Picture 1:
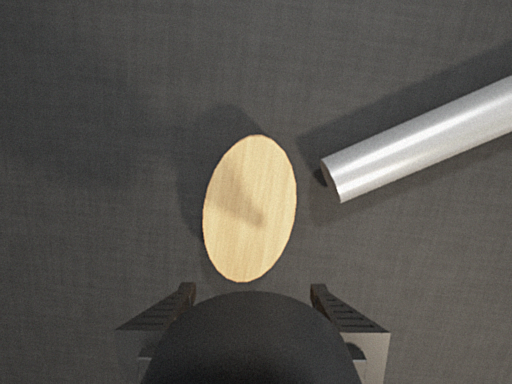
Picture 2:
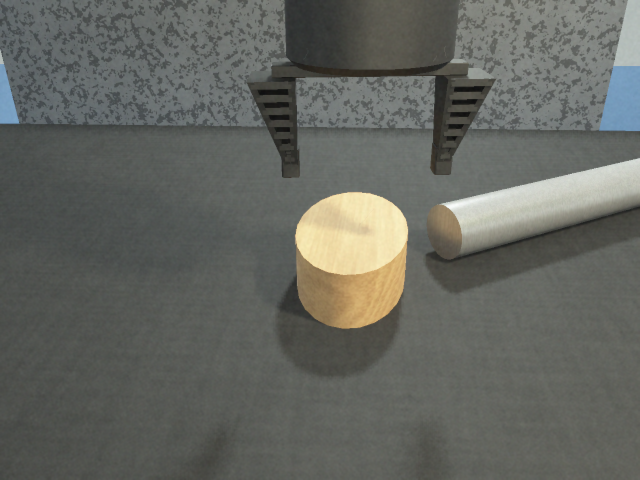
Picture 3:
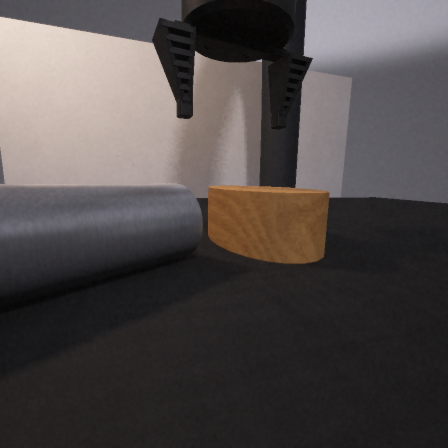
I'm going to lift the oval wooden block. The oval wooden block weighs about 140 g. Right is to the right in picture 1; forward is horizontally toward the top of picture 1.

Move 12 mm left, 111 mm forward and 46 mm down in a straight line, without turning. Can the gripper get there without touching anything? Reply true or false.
true
